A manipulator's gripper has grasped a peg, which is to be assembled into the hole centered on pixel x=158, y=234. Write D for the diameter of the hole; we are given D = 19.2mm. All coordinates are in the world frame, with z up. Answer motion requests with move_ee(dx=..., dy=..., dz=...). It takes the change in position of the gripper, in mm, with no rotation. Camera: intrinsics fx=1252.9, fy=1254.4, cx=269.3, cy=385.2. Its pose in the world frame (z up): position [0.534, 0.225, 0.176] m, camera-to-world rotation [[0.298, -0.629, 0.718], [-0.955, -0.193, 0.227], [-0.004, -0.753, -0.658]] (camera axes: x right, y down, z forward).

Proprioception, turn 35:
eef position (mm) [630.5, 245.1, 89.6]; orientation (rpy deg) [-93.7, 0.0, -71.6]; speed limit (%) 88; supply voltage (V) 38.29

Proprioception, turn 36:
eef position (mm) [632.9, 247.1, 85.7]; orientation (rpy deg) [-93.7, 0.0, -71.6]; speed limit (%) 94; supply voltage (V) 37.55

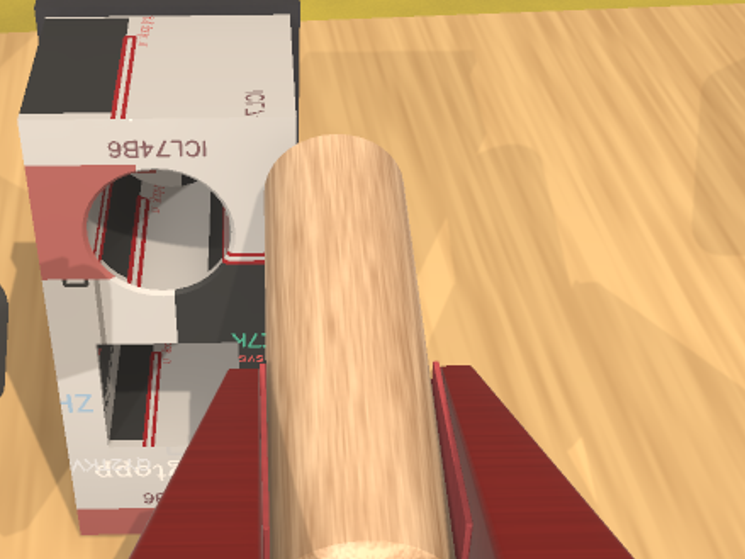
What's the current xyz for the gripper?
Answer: [632.9, 247.1, 85.7]
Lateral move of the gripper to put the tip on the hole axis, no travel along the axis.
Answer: move_ee(dx=-7.1, dy=21.7, dz=-8.3)
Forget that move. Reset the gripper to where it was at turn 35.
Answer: move_ee(dx=-2.4, dy=-2.0, dz=3.9)
